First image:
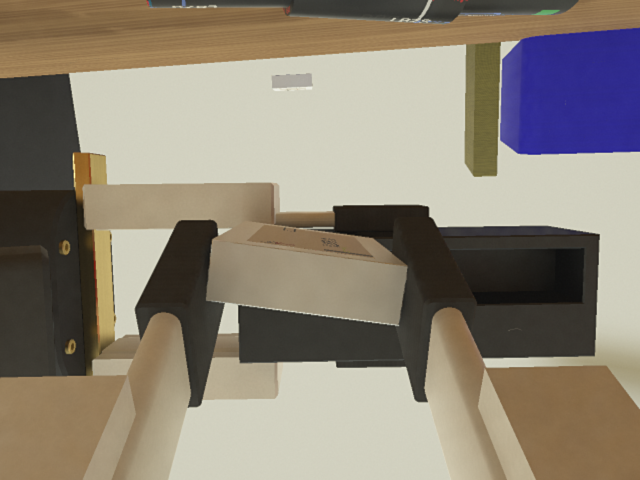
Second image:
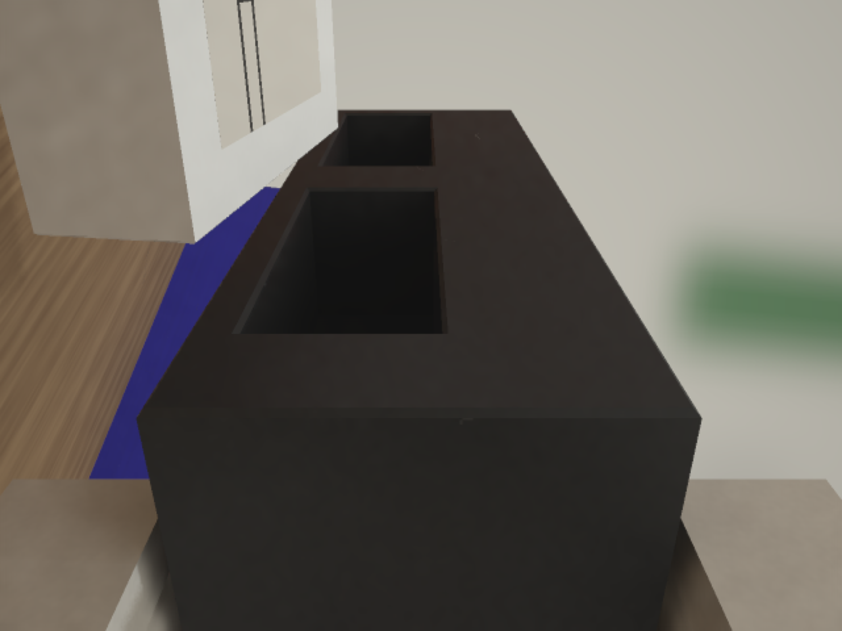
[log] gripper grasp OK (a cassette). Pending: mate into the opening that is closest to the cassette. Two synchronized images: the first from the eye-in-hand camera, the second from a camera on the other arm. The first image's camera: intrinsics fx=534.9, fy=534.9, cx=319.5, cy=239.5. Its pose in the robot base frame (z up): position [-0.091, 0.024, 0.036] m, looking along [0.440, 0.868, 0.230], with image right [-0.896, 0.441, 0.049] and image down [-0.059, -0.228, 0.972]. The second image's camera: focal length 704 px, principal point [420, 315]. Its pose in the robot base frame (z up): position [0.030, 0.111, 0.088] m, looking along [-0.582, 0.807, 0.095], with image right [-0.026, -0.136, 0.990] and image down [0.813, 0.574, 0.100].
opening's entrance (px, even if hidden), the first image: [343, 279]
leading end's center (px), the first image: [306, 249]
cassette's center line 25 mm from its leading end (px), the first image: [306, 261]
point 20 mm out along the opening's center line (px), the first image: [348, 291]
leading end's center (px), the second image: [223, 169]
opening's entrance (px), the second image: [359, 242]
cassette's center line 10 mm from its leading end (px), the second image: [208, 53]
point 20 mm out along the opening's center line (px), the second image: [352, 56]
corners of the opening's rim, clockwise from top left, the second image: [309, 188], [434, 188], [442, 331], [238, 331]
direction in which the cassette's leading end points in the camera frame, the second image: [0.00, 0.89, 0.45]
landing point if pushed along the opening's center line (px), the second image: [238, 284]
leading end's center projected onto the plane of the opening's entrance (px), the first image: [306, 245]
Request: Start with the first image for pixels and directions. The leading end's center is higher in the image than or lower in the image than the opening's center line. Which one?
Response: higher
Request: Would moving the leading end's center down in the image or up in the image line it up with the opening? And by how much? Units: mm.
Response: down, 11.0 mm
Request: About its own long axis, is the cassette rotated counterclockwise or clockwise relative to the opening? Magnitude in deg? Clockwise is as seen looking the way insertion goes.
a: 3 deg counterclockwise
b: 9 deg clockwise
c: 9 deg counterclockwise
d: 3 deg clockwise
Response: b
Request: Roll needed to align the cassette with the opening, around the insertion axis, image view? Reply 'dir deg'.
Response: ccw 9
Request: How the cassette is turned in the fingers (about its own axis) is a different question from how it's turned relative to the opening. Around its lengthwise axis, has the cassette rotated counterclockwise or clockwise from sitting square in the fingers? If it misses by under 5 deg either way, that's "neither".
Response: clockwise
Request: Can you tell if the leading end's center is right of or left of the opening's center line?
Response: left
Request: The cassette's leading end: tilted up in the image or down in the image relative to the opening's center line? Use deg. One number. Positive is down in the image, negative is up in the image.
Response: 0
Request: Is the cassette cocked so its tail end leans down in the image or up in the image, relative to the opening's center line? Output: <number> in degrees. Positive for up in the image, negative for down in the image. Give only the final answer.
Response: 0
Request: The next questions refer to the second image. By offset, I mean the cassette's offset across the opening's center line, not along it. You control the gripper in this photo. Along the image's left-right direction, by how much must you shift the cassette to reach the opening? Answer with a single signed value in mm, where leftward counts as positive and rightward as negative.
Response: -13.0 mm
